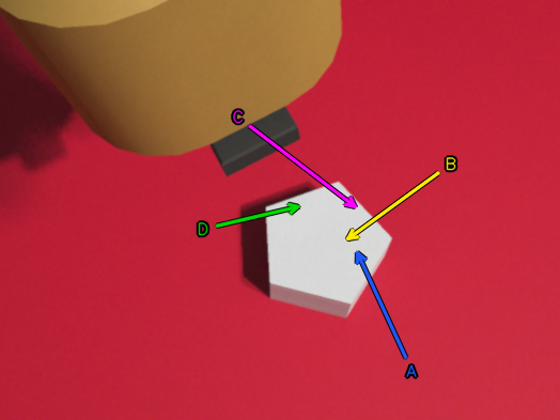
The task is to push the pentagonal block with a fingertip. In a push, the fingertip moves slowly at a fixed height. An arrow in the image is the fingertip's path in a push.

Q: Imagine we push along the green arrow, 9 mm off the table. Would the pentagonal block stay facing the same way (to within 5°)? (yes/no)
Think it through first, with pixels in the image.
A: The push goes from (217, 225) to (298, 206).
In the image, it goes mostly right.
The center of mass is at (321, 250).
The push's line passes above the center of mass.
Pushing right, above the center of mass, turns it clockwise.
Answer: no
